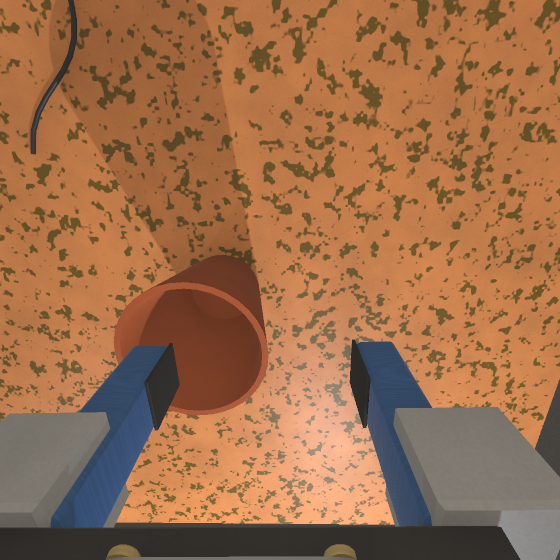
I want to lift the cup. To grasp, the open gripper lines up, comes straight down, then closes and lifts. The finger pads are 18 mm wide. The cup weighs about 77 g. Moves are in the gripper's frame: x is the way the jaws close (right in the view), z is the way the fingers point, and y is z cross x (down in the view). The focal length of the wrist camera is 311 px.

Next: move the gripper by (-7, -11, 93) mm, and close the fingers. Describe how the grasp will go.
A finger hits the cup on the way in.

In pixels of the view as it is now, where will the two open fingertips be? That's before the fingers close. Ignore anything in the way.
(211, 263) and (312, 260)

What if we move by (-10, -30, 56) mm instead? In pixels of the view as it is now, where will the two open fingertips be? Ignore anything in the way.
(185, 248) and (312, 245)

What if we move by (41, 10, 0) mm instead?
(287, 385) and (459, 382)
